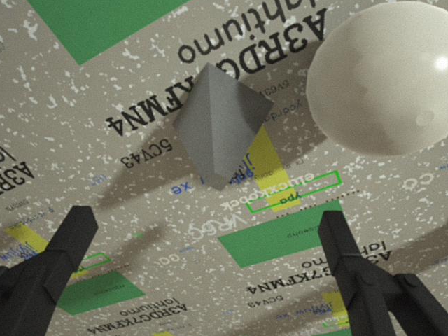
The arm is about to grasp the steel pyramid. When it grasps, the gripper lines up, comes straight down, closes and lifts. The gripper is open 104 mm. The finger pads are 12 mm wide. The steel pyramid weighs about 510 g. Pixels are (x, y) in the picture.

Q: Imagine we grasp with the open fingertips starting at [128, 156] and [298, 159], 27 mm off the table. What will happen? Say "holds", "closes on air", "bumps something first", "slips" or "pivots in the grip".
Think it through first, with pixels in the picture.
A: Way in: clear.
The fingers overlap it by 29 mm from their tips.
They meet a corner or a slope.
That's too steep for friction to hold.
Answer: slips
